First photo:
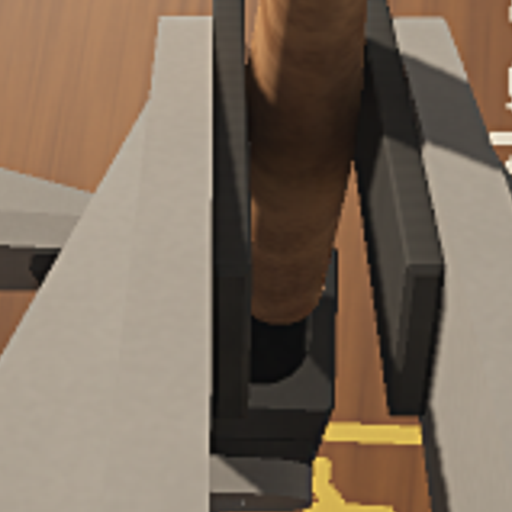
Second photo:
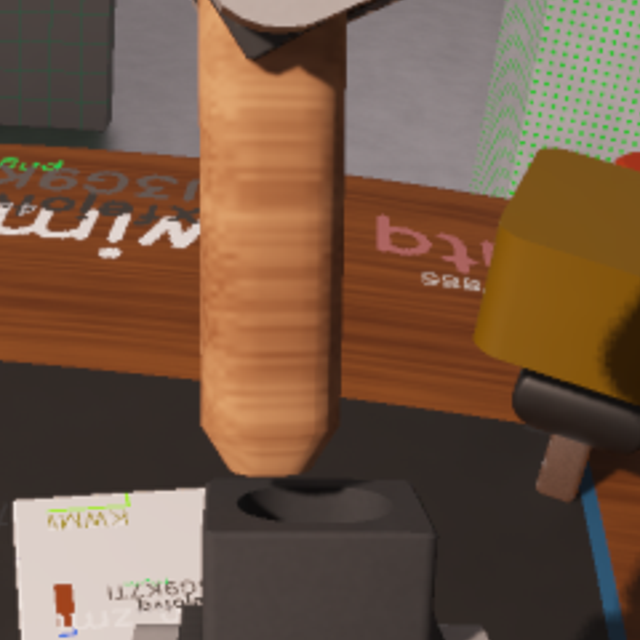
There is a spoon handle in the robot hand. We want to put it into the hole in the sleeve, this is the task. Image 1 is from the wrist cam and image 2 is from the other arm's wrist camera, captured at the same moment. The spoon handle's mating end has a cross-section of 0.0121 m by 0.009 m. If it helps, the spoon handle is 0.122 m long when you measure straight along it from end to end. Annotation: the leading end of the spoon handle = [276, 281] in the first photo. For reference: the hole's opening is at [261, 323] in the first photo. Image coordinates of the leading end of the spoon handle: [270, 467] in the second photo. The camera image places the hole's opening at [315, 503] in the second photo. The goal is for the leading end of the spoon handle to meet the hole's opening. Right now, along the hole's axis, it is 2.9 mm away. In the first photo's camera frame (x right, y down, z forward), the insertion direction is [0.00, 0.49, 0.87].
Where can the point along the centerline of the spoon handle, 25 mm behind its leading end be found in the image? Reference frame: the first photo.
[289, 191]
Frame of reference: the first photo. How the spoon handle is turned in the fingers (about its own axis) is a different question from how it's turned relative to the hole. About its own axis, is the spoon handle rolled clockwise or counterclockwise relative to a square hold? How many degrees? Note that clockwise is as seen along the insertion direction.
5° counterclockwise
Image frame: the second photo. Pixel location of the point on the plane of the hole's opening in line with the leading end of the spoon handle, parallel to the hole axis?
[269, 498]
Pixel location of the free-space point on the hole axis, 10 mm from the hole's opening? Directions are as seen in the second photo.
[317, 391]
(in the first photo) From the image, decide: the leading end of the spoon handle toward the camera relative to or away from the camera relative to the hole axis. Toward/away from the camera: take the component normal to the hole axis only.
Away
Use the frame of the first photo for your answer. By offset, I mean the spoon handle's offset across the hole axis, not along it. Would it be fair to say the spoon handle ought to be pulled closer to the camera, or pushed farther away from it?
pulled
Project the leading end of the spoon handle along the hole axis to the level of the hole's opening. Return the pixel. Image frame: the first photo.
[275, 290]
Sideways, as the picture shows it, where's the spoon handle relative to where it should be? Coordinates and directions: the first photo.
Too far right
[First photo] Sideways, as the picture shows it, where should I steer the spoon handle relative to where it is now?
Further left
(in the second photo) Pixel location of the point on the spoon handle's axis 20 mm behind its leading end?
[272, 239]
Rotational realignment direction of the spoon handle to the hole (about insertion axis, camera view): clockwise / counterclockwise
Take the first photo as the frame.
clockwise
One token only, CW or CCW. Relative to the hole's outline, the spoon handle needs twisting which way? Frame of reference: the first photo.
CW
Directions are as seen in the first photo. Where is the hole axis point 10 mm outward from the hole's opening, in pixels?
[264, 294]
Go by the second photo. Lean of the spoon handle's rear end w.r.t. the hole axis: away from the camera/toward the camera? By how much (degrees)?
0°
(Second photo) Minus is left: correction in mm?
4.0 mm
